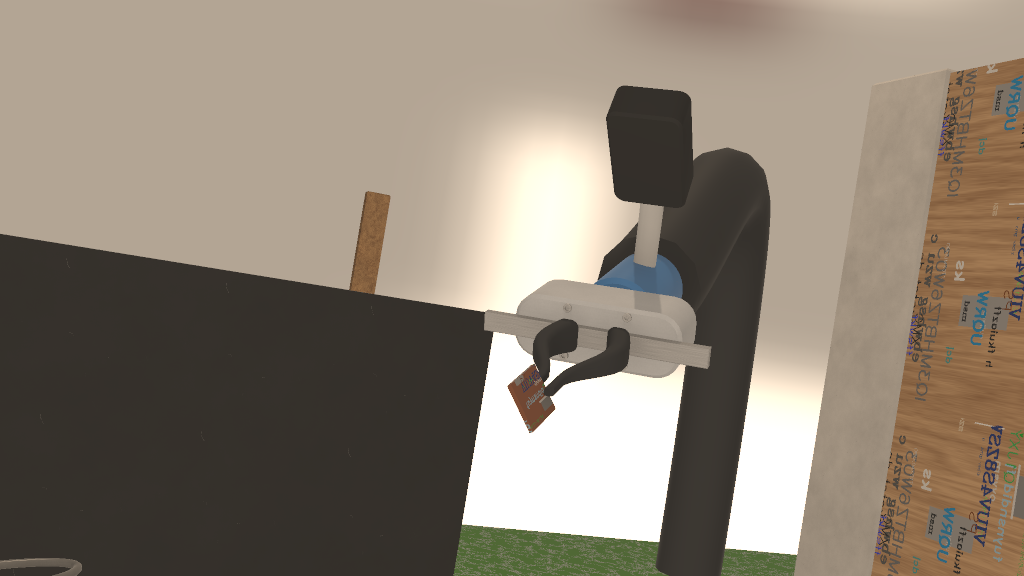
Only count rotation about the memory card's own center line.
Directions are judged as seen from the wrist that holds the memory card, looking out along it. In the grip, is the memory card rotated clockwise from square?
Yes
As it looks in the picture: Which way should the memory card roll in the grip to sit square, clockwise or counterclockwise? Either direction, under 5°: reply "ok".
Clockwise
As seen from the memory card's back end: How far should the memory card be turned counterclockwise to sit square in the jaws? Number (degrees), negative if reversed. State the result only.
30.7
